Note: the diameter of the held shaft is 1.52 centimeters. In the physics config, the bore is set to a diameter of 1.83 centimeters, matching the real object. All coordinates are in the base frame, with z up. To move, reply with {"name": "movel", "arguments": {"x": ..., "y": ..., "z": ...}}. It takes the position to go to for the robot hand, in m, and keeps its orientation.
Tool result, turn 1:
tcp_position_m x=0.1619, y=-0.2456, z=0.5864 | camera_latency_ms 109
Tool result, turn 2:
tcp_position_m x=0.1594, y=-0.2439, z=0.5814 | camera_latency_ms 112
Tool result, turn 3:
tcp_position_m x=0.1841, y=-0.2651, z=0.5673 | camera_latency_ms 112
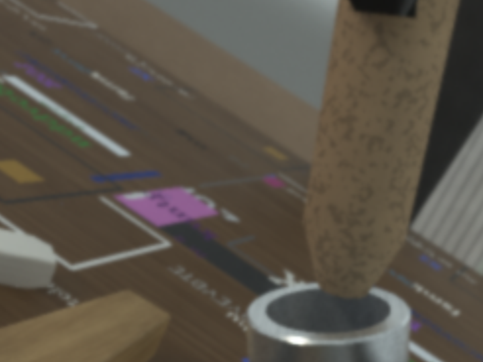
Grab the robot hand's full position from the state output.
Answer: x=0.1841, y=-0.2651, z=0.5673
